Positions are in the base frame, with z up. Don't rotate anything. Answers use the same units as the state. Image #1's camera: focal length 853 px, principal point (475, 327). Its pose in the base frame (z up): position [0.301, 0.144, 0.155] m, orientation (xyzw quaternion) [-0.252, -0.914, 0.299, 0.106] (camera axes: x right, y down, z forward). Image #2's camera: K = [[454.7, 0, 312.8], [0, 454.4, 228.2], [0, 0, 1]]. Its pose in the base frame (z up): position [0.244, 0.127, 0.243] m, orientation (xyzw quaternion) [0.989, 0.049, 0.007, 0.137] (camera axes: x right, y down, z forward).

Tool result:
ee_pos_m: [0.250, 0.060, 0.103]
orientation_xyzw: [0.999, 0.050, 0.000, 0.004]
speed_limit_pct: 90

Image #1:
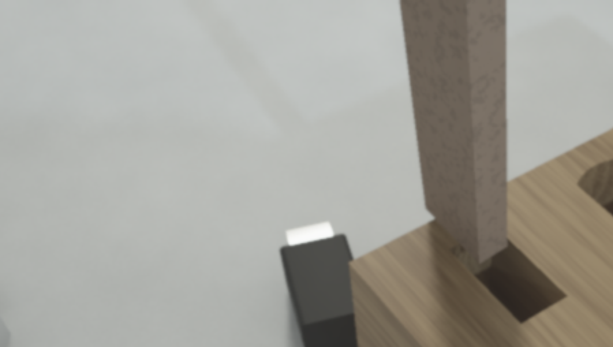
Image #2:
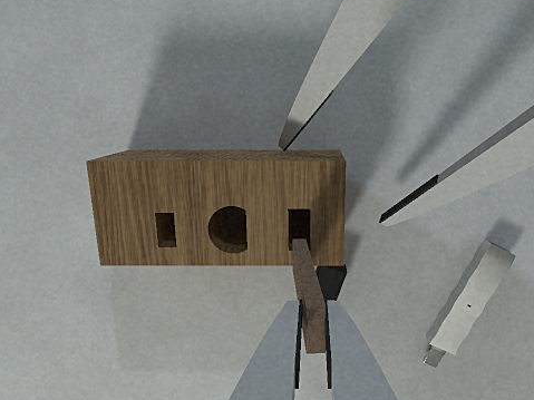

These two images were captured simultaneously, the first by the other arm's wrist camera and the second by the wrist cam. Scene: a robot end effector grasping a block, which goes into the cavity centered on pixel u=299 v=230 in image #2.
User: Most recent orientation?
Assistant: [0.999, 0.050, 0.000, 0.004]
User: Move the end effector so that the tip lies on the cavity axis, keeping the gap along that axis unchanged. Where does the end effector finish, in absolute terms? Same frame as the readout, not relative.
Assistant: [0.249, 0.072, 0.103]
